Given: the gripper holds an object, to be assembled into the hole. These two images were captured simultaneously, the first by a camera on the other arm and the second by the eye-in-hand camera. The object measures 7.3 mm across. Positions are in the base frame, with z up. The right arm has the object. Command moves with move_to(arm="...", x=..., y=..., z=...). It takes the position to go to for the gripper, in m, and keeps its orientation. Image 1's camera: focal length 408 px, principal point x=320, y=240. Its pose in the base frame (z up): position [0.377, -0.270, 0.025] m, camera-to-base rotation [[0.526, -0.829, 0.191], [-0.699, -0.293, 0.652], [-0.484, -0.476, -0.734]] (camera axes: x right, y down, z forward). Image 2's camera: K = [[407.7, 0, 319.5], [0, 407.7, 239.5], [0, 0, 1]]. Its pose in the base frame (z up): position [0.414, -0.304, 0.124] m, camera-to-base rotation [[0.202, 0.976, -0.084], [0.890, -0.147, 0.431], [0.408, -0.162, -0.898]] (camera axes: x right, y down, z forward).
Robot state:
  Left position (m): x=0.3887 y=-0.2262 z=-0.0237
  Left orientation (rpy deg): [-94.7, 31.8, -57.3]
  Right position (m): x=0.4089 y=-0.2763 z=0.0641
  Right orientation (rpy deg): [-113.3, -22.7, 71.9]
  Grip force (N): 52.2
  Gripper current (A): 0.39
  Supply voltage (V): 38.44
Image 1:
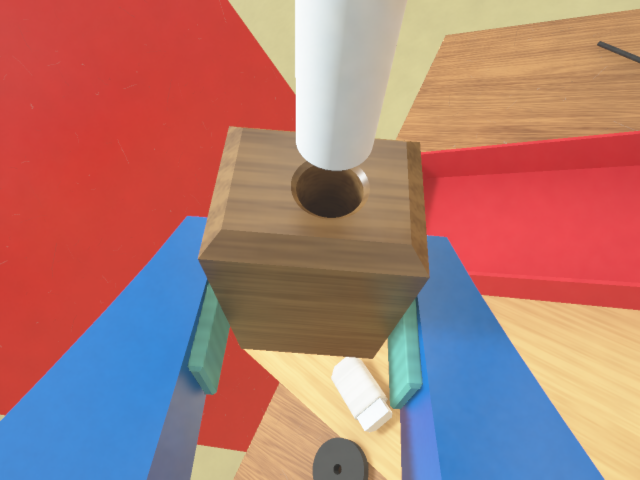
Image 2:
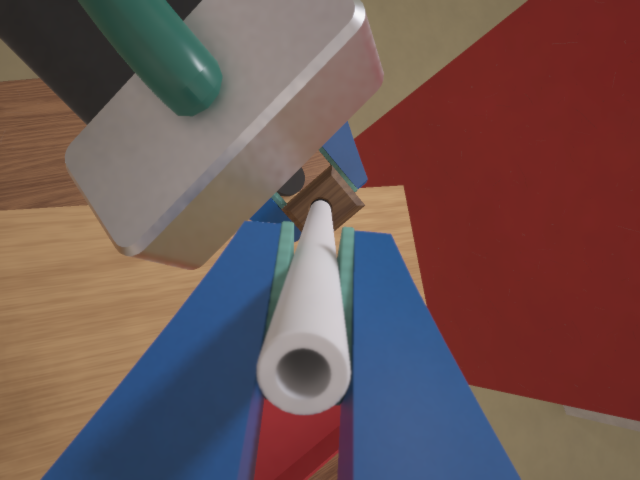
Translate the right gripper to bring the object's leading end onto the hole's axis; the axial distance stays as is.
move_to(arm="right", x=0.4089, y=-0.2764, z=0.0640)

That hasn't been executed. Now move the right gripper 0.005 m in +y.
move_to(arm="right", x=0.4089, y=-0.2713, z=0.0641)
